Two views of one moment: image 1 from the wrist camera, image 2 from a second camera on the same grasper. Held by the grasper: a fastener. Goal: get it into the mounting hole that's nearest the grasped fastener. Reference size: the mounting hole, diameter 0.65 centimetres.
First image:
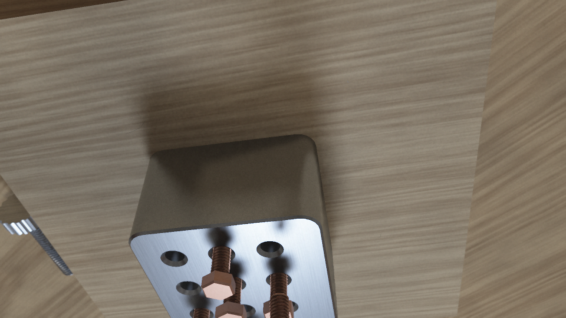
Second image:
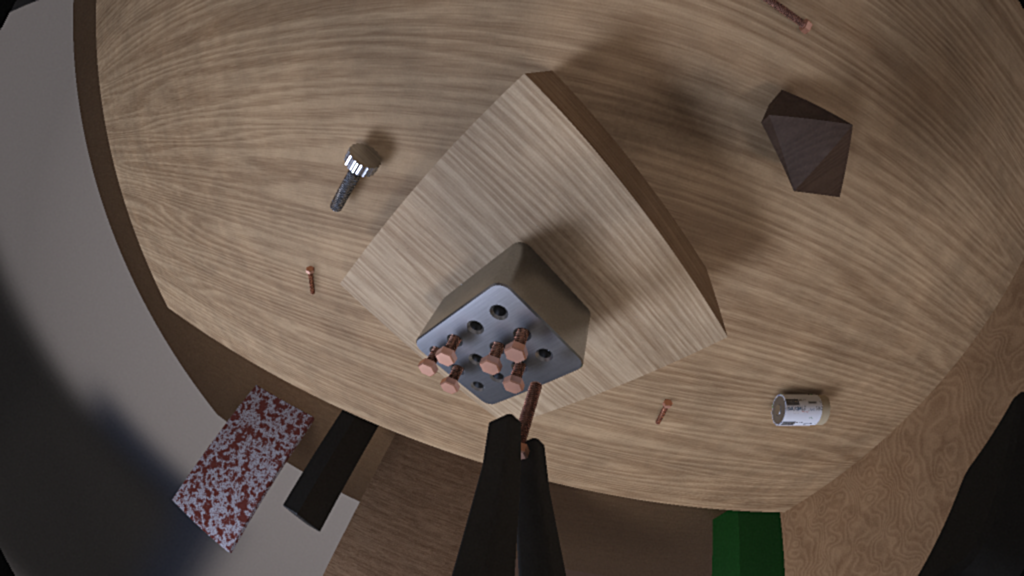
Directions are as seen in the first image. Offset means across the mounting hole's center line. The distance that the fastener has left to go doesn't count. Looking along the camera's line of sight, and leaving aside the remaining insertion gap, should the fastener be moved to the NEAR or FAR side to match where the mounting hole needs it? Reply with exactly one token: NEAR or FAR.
NEAR

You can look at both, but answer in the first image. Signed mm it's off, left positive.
-3.0 mm

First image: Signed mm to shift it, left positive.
3.0 mm

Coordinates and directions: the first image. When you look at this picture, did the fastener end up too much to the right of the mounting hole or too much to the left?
right
